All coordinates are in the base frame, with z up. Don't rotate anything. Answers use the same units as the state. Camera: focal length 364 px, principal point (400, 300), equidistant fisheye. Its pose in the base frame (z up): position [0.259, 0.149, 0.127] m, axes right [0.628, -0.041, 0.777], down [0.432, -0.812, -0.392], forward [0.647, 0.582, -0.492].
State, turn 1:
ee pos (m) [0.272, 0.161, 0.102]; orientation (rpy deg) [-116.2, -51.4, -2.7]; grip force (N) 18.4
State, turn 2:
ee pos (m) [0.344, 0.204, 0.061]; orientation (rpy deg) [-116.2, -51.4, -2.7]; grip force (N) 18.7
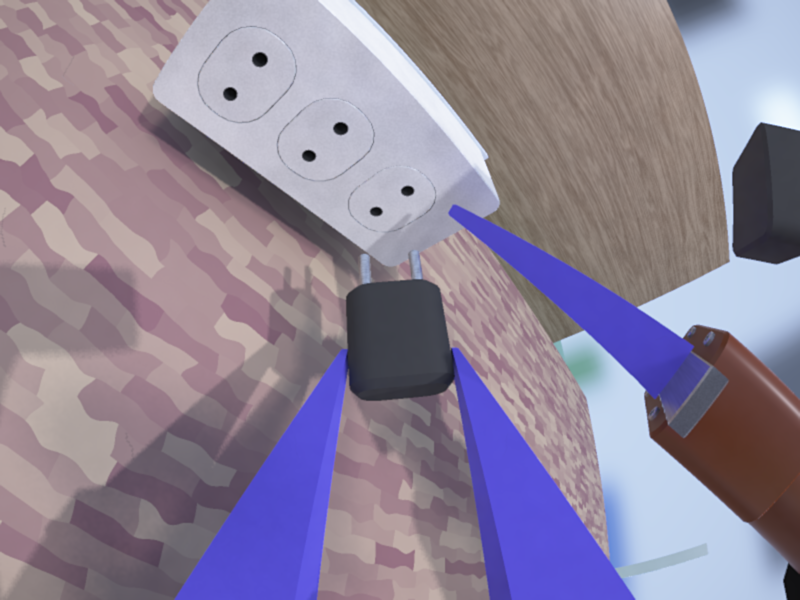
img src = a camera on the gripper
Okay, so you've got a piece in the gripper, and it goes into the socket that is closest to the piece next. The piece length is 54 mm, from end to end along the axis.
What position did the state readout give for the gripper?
[0.344, 0.204, 0.061]
